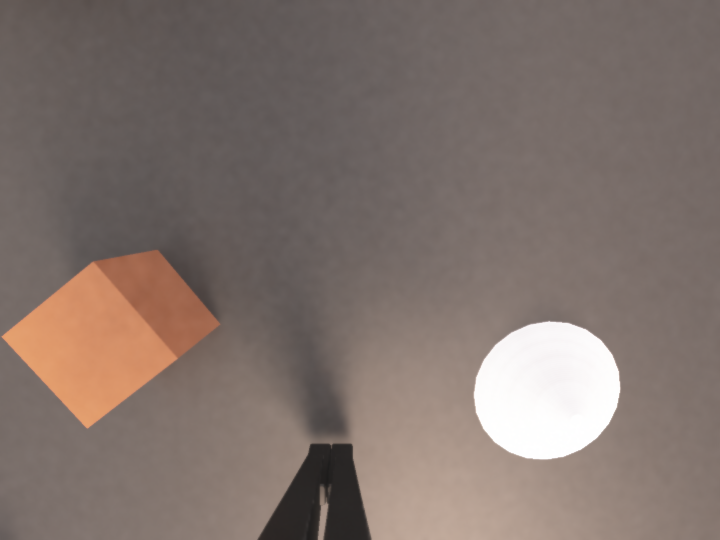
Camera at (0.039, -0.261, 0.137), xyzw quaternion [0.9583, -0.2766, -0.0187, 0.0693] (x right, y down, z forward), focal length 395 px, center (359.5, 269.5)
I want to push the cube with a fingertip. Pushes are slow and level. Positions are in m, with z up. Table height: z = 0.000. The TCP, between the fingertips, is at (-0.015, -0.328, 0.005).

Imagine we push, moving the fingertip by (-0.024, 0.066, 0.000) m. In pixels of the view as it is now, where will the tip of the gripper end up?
(170, 337)

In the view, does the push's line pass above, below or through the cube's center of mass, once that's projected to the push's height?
Through it

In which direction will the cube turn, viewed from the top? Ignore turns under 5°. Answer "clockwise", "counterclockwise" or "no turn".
no turn

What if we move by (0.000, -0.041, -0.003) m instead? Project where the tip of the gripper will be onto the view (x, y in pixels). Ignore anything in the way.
(389, 530)

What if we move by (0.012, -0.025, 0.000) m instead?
(394, 488)
